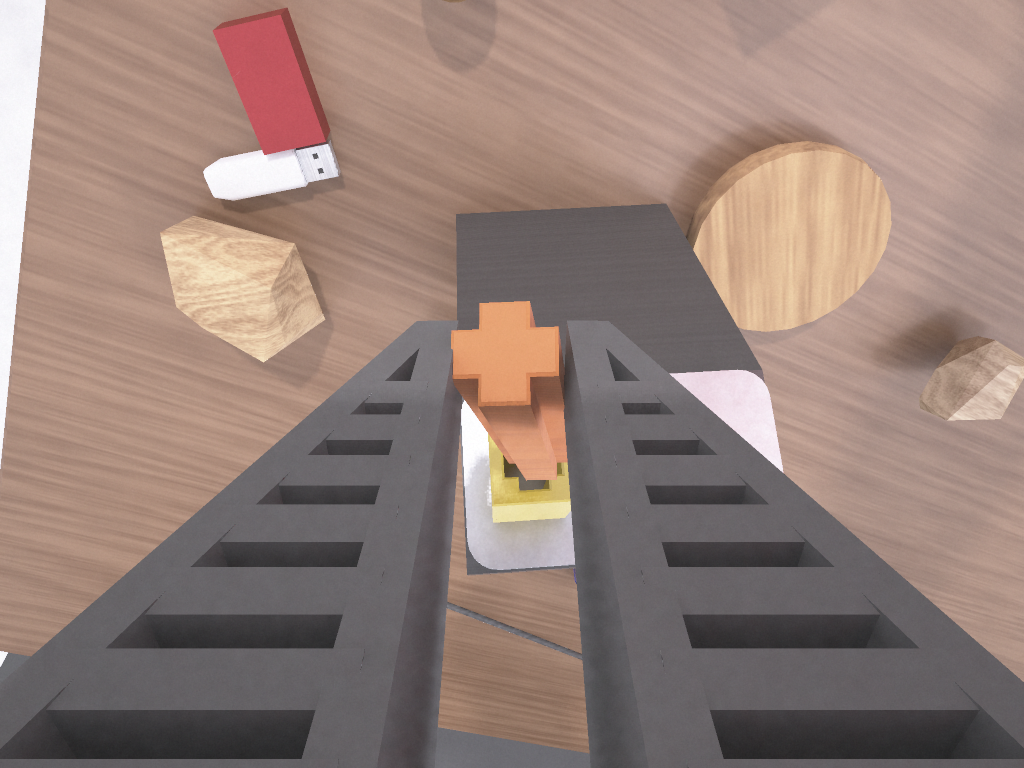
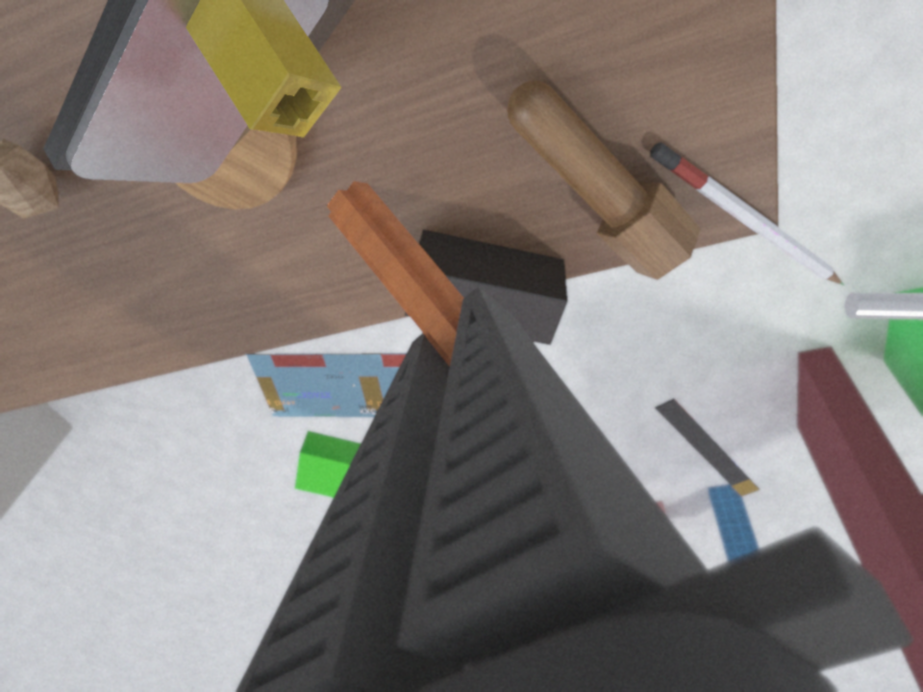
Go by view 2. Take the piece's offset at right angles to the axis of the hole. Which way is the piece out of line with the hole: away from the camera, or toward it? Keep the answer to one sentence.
It is out of line toward the camera.

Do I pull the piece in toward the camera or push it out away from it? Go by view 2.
Push it out away from the camera, 2.5 mm.

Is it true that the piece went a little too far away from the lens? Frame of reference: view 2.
No

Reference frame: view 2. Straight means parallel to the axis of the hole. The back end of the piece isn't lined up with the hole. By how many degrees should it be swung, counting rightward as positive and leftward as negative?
-6°

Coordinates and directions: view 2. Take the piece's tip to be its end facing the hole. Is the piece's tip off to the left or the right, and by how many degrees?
The left, 6°

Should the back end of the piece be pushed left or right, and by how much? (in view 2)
Left, 6°

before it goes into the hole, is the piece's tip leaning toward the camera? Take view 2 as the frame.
no

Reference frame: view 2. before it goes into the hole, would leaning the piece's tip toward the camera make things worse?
no

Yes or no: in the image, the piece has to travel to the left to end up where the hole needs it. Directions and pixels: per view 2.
No

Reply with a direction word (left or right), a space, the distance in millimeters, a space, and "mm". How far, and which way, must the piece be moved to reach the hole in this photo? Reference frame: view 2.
right 1.6 mm

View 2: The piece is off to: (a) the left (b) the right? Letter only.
a

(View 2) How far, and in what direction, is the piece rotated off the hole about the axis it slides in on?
4 degrees clockwise
